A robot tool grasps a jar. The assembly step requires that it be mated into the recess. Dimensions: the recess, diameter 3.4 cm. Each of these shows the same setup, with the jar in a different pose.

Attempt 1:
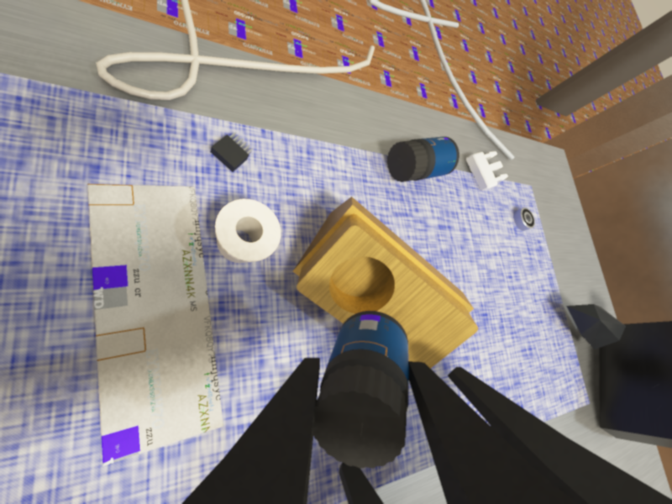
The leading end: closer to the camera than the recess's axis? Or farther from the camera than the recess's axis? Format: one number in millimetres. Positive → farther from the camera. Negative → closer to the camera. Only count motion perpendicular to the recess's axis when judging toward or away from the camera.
+7.9

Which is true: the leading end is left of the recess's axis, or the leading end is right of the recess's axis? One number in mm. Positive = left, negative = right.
-2.2
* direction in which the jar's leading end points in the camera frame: [0.20, -0.30, 0.93]

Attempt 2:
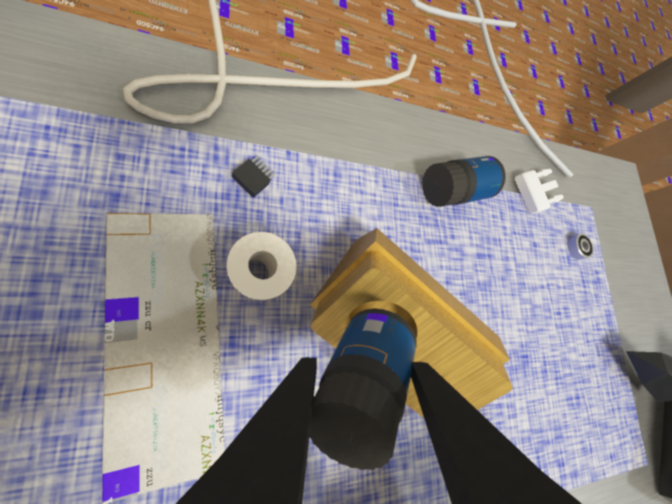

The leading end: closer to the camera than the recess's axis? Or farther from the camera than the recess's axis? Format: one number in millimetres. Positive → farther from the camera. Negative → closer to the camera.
-7.5

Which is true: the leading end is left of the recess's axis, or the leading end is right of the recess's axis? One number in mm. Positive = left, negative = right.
-0.6
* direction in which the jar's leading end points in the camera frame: [0.33, -0.41, 0.85]

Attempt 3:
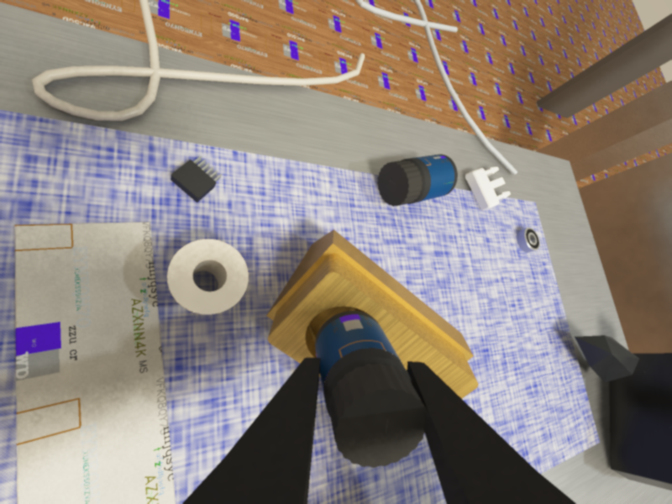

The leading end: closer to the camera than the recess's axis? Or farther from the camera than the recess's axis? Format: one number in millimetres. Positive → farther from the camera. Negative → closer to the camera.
-1.7

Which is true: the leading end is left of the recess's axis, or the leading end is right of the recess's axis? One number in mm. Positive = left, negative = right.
-2.3
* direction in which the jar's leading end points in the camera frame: [-0.16, -0.28, 0.95]

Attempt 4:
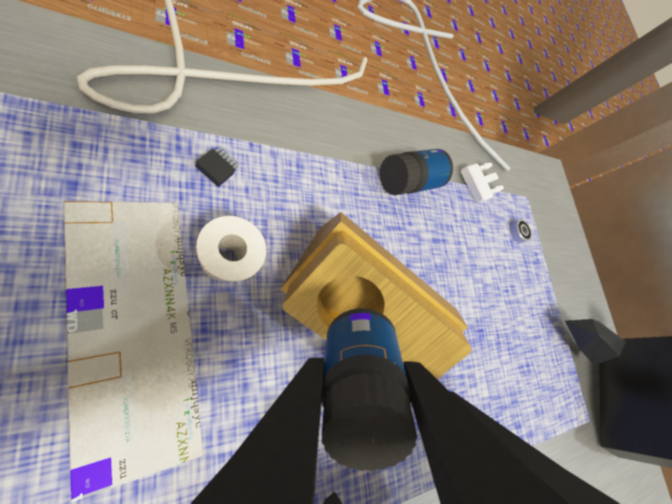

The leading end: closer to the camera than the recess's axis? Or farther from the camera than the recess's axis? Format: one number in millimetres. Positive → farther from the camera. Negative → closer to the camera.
+0.5

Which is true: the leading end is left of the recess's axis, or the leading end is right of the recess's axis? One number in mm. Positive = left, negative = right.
-4.0
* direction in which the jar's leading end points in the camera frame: [0.02, -0.39, 0.92]

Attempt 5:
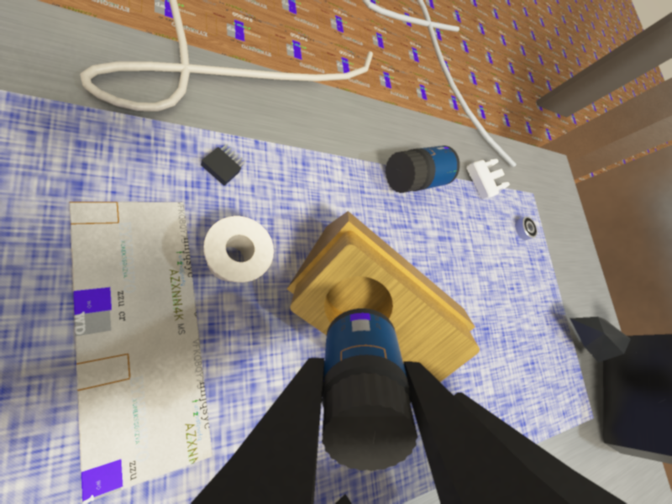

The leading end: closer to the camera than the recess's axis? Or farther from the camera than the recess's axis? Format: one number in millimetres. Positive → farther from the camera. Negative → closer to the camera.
0.0

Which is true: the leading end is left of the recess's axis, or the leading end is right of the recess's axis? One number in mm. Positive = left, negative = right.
0.0
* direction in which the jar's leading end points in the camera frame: [0.02, -0.40, 0.92]

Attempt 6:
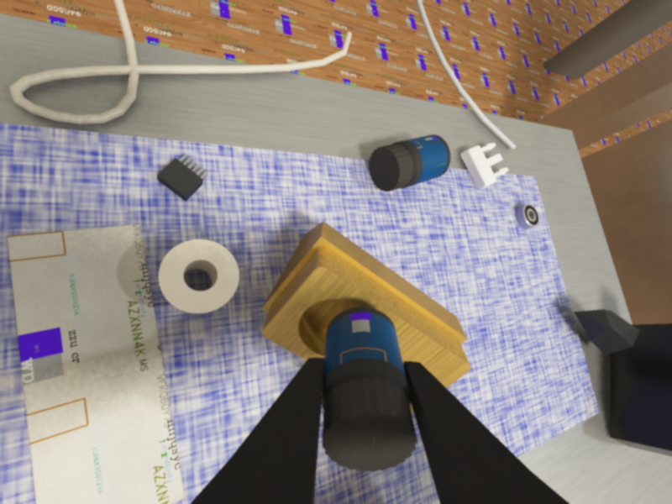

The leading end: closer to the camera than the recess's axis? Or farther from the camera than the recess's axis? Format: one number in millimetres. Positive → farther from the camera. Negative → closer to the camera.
-3.7

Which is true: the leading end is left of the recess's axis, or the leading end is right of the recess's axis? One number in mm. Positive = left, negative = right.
-11.0
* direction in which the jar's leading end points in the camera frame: [0.01, -0.45, 0.89]

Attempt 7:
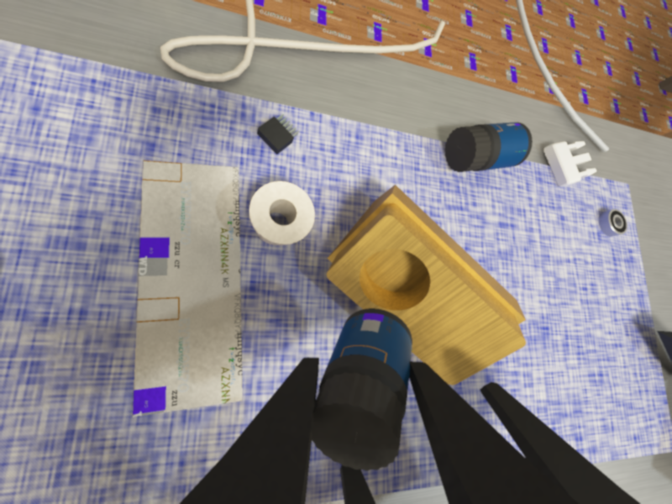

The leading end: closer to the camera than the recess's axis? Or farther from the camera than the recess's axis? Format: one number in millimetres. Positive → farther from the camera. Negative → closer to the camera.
+12.3

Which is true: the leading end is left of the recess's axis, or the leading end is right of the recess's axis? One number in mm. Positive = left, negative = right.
+3.1
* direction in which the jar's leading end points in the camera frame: [0.27, -0.40, 0.88]

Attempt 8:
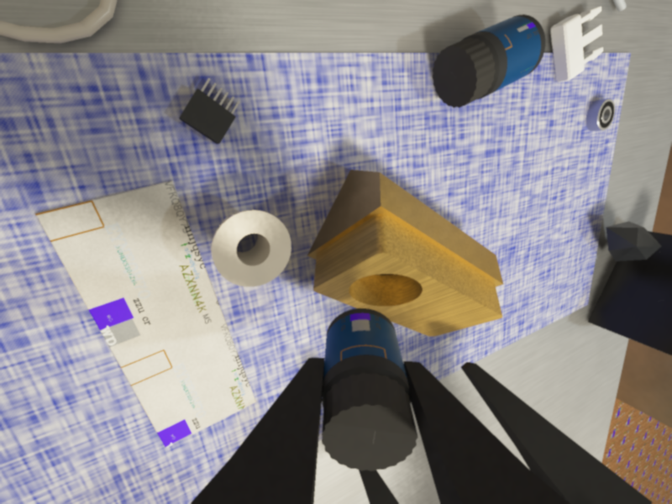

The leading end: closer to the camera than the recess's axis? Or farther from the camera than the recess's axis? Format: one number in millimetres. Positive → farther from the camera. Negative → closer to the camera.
-1.5

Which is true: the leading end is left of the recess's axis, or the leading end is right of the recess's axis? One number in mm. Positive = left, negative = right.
+11.2
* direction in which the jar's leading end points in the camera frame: [0.02, -0.40, 0.92]
